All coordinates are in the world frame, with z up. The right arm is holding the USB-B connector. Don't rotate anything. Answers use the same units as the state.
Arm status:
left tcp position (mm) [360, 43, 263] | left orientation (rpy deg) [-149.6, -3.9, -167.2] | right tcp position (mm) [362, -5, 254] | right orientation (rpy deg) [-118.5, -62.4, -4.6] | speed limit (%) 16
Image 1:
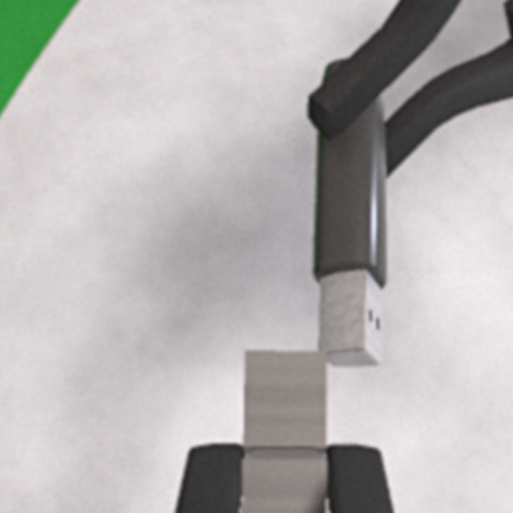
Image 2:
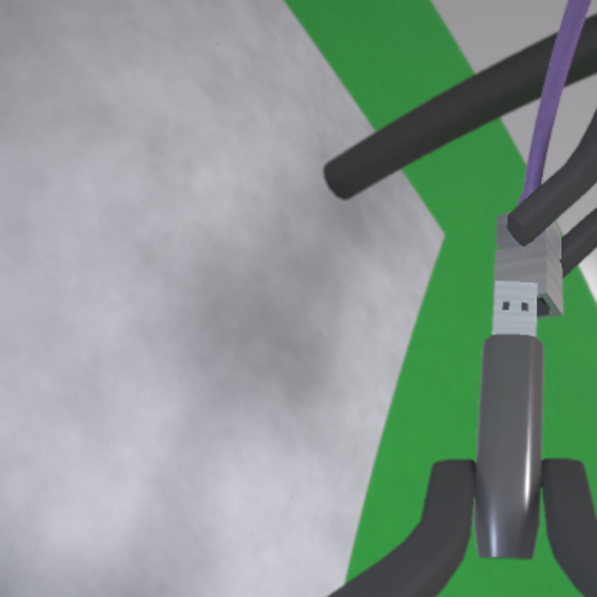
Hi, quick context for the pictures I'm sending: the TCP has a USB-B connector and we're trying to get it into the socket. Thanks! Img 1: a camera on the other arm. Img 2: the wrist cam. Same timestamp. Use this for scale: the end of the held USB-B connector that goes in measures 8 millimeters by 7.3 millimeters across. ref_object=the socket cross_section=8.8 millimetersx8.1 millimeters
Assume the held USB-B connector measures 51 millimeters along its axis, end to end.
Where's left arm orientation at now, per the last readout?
[-149.6, -3.9, -167.2]

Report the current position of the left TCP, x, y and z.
[360, 43, 263]
